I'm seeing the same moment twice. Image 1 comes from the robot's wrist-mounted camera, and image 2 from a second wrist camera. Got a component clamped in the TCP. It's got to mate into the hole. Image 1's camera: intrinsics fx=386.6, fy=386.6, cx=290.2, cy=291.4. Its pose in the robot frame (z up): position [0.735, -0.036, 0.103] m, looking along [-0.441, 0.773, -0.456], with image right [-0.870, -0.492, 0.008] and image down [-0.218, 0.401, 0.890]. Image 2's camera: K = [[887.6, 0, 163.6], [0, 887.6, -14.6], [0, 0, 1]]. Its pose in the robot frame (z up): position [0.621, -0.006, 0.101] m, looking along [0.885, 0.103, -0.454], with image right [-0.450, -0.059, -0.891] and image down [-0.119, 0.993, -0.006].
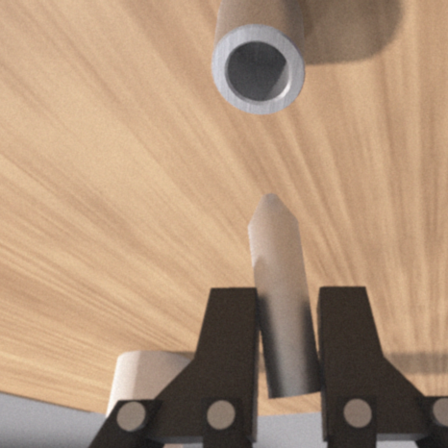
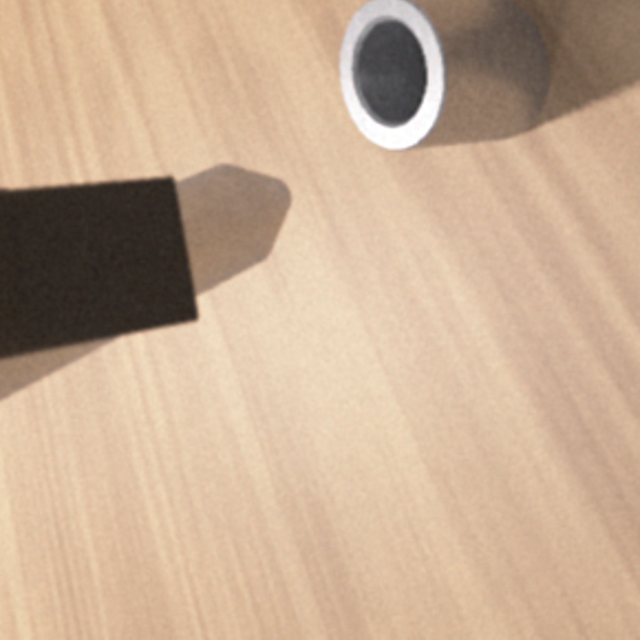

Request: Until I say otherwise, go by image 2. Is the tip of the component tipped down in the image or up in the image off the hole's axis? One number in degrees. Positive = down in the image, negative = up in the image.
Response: -12
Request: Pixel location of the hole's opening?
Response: (387, 71)
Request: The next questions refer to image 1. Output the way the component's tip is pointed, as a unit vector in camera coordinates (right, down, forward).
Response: [-0.13, -0.97, 0.22]
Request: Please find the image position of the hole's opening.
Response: (258, 75)
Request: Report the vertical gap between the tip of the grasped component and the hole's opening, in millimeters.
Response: 23 mm
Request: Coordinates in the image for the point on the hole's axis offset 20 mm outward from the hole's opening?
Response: (255, 137)
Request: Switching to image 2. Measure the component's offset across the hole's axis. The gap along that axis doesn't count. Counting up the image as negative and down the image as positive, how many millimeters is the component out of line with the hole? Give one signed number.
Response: +14 mm
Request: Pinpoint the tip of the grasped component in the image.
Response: (279, 194)
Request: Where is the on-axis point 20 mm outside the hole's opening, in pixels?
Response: (264, 77)
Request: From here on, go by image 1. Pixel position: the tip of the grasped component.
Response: (269, 197)
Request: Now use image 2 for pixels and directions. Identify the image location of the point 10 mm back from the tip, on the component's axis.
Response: (217, 223)
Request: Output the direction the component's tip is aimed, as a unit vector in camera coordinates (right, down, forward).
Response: [0.76, -0.17, 0.63]
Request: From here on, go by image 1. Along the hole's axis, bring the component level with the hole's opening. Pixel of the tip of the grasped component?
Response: (270, 129)
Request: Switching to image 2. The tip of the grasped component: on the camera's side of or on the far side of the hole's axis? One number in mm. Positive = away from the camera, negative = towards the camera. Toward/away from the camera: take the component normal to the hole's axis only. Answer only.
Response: -5
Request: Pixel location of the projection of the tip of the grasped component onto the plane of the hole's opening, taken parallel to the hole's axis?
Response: (427, 176)
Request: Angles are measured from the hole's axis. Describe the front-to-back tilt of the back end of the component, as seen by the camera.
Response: Leaning toward the camera
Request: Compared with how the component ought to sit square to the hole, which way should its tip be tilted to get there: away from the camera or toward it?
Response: Toward it
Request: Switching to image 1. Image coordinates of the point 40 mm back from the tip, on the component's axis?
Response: (292, 369)
